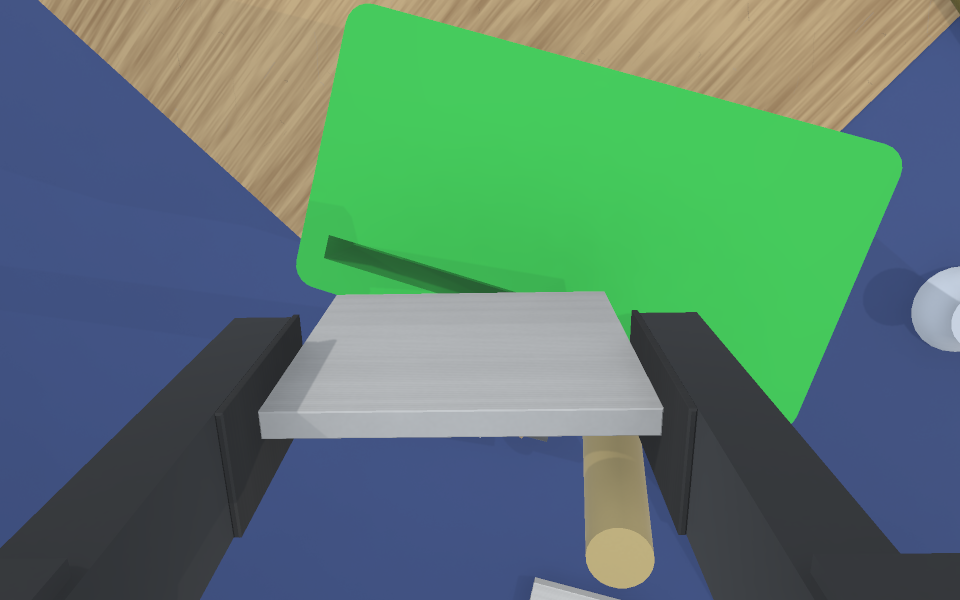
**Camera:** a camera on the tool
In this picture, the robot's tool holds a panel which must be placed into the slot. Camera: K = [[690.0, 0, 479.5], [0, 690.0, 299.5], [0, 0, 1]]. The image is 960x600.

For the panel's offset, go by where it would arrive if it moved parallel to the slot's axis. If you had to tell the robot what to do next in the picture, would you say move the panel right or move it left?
I'd say move it left.
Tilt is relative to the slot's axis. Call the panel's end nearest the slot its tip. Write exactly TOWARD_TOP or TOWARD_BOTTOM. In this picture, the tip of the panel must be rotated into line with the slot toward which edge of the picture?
TOWARD_BOTTOM
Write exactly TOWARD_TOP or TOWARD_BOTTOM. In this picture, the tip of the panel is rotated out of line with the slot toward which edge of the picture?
TOWARD_TOP
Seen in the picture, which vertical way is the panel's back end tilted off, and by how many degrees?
Down, 6°
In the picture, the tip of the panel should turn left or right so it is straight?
right
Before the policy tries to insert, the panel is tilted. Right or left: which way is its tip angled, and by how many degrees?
Left, 8 degrees
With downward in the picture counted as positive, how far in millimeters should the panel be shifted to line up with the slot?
-2.3 mm
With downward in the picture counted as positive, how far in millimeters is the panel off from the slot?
+2.3 mm
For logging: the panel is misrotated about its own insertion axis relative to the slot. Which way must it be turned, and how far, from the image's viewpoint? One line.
clockwise 16 degrees
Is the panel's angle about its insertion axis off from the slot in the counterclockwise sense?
Yes.
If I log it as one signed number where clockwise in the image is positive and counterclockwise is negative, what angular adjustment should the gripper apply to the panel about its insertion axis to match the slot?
16°
